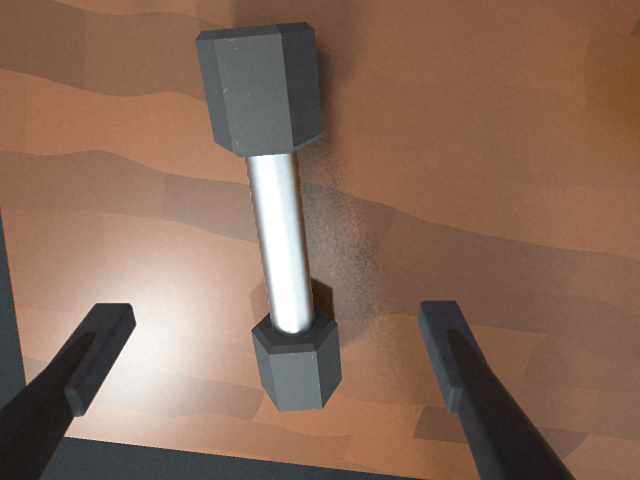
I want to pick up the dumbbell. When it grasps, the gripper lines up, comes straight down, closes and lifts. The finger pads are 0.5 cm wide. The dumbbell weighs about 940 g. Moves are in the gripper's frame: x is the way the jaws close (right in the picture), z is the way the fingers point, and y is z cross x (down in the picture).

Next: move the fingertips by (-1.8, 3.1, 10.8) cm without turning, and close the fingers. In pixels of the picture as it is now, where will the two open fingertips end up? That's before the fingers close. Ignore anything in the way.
(190, 235) and (331, 234)

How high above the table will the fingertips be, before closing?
1.6 cm

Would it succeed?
Yes.

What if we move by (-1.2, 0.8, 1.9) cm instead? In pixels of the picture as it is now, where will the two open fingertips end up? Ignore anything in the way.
(121, 297) and (361, 295)

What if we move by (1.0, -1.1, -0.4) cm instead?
(161, 284) and (467, 282)

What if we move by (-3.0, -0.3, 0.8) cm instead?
(30, 286) and (301, 284)

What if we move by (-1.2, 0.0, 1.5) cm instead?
(111, 282) and (363, 280)

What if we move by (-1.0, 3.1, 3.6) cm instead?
(160, 323) and (360, 322)

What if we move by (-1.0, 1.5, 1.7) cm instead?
(132, 318) and (368, 316)

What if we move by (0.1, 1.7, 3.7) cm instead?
(186, 288) and (392, 286)
